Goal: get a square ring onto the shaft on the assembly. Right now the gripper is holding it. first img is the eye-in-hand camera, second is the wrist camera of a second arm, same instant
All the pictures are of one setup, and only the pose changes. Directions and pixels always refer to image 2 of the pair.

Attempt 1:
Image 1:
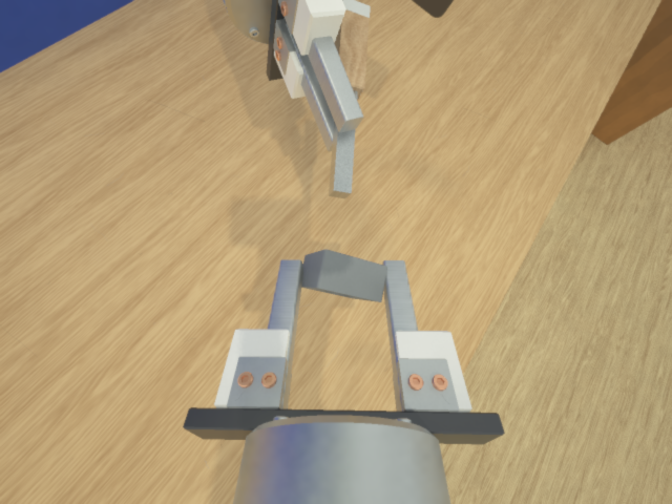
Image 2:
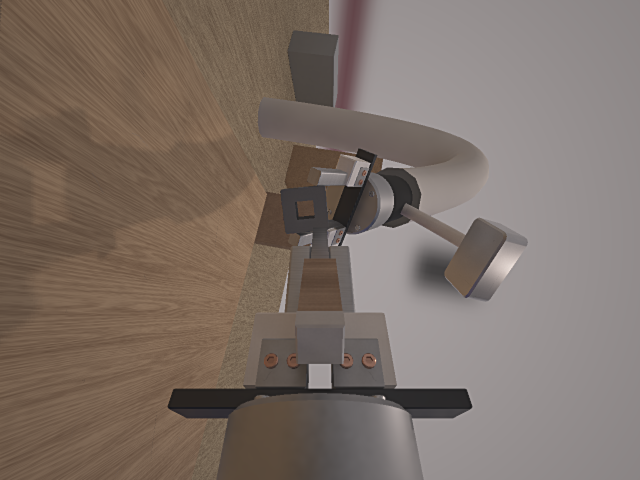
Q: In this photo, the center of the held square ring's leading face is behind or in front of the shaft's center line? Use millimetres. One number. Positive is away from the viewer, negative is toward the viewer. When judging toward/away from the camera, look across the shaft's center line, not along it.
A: -6.5
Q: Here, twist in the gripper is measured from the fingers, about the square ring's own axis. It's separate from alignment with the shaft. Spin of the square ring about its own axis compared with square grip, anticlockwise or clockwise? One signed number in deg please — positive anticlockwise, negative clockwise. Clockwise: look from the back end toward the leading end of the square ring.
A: -24
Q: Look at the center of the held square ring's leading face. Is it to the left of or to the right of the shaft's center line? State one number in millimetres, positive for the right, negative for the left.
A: -11.5
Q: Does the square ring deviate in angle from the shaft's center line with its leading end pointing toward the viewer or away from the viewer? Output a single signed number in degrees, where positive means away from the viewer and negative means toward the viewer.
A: -8
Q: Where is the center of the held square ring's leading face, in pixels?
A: [304, 210]
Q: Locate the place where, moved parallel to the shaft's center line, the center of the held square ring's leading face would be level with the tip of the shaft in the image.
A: [302, 221]
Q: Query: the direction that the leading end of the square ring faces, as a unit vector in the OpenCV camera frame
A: [0.00, 0.22, -0.98]

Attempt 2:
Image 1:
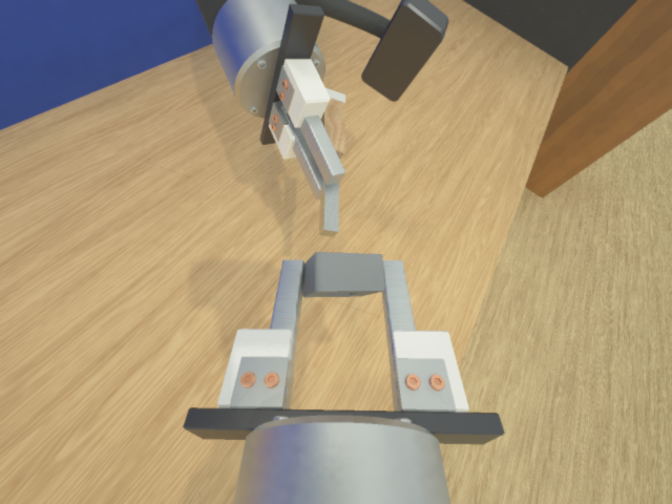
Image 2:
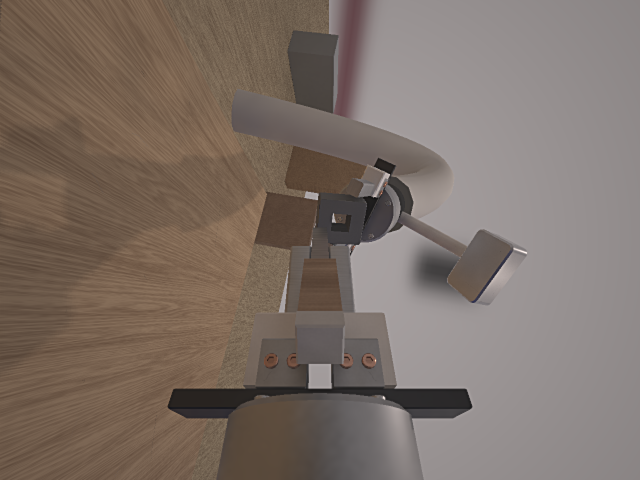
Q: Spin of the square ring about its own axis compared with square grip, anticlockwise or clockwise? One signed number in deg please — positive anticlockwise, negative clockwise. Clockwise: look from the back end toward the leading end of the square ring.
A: -18
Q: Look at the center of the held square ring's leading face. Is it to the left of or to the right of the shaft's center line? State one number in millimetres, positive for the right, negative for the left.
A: 14.5
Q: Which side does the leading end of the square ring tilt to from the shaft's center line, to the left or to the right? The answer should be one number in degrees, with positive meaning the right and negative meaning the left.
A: 4
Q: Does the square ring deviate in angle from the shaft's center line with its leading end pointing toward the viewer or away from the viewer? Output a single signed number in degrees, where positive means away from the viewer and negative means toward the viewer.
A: 5
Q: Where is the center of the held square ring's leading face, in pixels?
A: [341, 223]
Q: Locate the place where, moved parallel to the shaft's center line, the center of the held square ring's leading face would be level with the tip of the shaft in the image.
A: [343, 232]
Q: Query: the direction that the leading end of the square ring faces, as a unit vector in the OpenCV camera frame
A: [0.07, 0.42, -0.90]

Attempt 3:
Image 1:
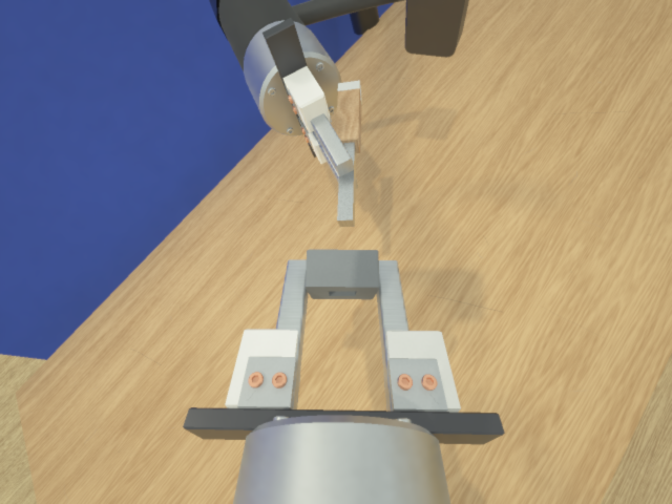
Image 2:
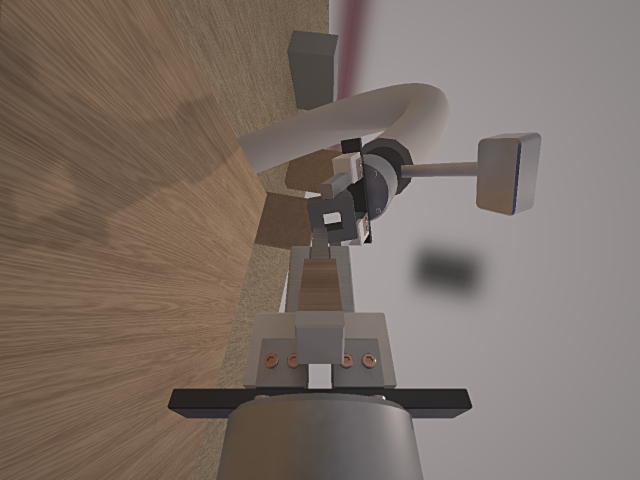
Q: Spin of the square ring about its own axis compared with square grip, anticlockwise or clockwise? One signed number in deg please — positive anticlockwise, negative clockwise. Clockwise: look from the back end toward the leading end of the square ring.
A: 0
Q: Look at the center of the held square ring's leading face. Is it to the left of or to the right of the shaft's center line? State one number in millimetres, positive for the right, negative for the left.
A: 9.3
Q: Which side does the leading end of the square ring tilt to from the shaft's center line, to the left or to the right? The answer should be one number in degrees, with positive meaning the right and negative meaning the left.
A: 1
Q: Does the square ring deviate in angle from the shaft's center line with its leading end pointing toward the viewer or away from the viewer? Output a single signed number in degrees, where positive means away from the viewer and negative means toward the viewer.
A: 2
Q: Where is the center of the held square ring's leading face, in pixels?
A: [333, 221]
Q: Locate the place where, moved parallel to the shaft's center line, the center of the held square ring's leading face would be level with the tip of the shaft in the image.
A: [334, 233]
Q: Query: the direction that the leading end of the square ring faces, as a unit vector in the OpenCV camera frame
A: [0.01, 0.38, -0.93]
